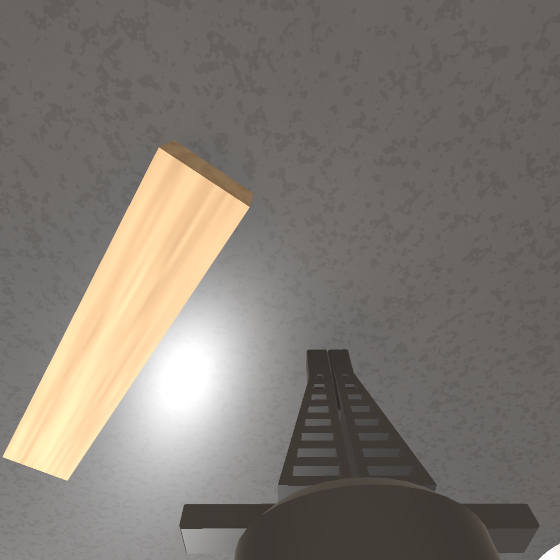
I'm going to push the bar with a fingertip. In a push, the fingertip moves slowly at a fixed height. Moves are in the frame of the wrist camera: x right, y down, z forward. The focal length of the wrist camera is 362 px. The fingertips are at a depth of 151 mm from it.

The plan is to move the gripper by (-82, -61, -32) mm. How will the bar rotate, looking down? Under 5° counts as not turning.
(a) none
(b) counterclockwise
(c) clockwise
b

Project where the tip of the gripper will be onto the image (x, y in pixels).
(89, 197)

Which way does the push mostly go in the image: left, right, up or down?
left
